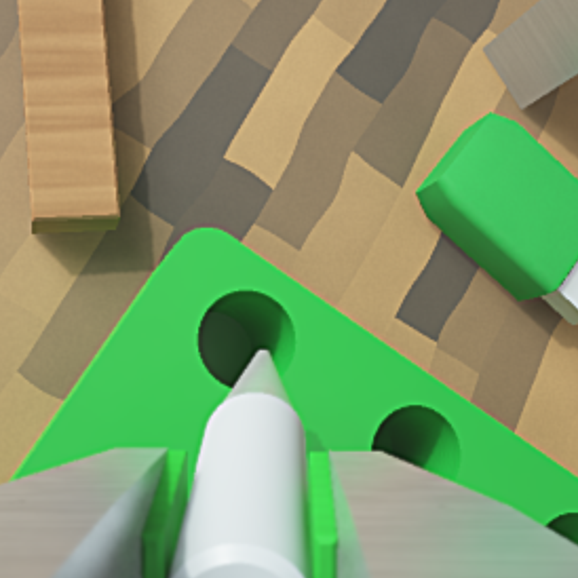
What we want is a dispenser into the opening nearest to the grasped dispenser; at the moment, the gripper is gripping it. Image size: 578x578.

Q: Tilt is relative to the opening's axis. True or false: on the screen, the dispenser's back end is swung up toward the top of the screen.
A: False

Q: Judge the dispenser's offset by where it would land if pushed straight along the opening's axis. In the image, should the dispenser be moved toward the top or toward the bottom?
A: Top

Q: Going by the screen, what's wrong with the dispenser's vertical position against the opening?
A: It's low

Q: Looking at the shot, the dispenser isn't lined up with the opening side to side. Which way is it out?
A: Left

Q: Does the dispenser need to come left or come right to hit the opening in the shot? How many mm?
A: Right, 1.3 mm

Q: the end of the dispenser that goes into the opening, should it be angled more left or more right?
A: left

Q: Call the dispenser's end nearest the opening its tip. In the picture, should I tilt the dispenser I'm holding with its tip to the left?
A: Yes

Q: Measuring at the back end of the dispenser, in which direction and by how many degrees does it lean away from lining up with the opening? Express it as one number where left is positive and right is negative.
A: +15°
